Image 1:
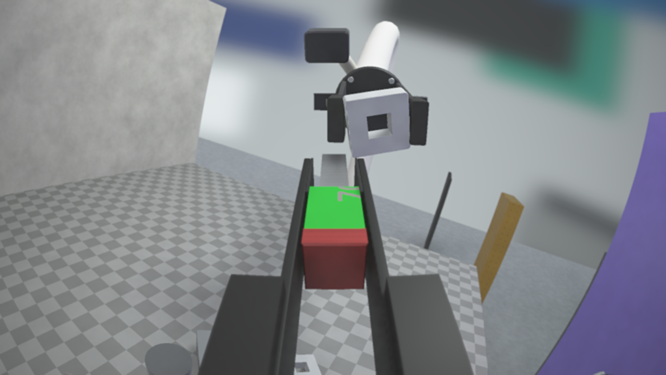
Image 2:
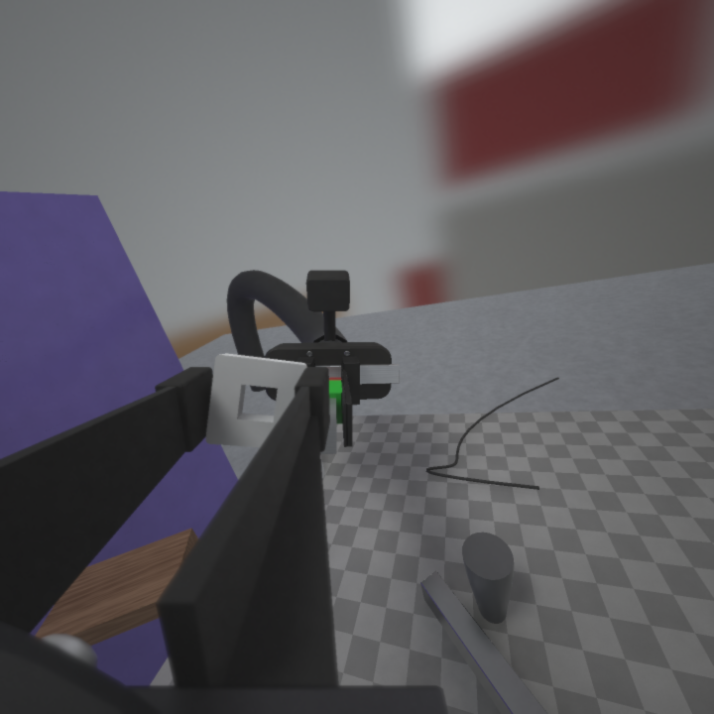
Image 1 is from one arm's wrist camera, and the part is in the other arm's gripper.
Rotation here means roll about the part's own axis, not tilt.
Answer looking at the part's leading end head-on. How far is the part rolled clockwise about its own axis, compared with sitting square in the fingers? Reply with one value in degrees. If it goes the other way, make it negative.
-8
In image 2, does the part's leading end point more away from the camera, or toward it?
away
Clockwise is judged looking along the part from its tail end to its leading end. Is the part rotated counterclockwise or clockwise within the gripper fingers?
clockwise
